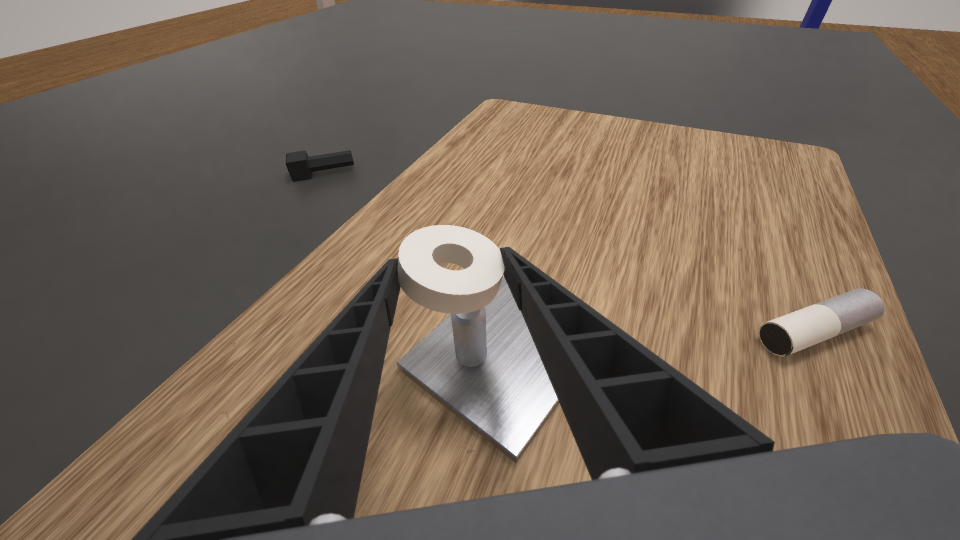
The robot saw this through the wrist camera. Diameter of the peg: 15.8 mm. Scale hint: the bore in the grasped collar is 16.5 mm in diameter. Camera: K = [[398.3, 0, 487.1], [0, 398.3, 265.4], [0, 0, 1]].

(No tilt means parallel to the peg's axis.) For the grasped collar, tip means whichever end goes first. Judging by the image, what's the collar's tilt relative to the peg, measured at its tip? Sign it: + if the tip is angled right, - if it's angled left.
-12°
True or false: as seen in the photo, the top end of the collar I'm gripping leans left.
False
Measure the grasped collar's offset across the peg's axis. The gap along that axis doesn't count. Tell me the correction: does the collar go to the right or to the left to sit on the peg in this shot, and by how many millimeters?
To the right, 6.5 millimeters
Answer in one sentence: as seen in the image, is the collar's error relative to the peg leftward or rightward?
Its error is leftward.
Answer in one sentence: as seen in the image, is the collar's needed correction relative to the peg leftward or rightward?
Its needed correction is rightward.
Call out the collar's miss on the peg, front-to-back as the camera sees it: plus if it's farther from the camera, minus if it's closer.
+2.7 mm
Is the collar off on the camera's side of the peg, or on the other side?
the other side
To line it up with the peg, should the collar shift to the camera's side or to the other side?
the camera's side
